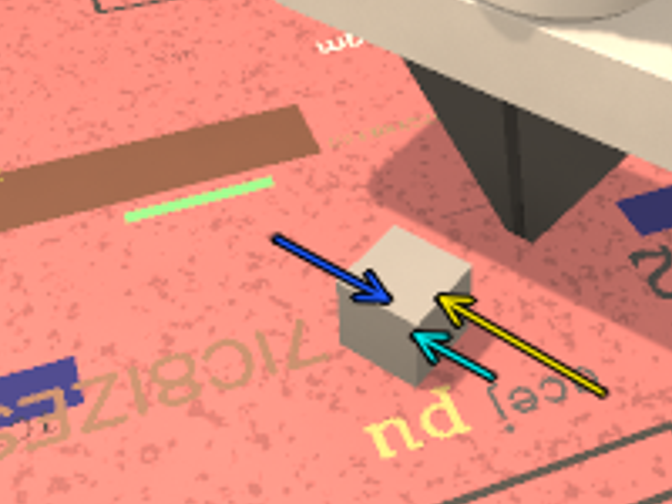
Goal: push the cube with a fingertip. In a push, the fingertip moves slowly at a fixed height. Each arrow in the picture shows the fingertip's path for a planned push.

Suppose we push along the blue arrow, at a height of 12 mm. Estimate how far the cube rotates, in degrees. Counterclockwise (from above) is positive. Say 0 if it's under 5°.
0
